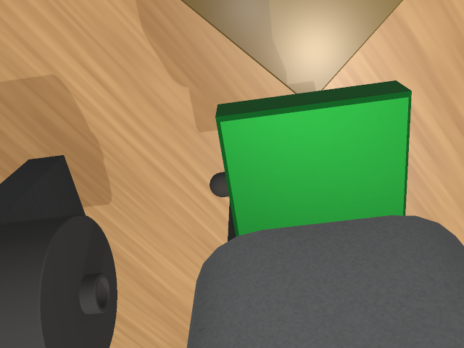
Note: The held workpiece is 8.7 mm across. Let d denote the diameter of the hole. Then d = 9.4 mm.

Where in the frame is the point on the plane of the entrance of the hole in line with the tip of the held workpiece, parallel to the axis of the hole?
(102, 198)

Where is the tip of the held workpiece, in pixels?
(210, 186)

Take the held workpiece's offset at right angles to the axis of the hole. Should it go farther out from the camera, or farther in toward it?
Farther in toward the camera, 3.5 mm.

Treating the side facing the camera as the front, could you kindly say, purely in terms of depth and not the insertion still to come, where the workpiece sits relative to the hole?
Behind it

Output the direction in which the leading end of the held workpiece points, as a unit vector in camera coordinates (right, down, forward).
[-0.99, 0.12, 0.07]

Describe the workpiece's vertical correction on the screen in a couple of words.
Move it down

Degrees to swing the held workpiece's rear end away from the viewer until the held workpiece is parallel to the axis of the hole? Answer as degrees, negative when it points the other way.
0

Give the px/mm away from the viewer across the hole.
1.3

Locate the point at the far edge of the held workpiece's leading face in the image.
(210, 186)

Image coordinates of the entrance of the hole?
(103, 292)

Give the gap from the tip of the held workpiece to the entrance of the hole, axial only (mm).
38.8 mm
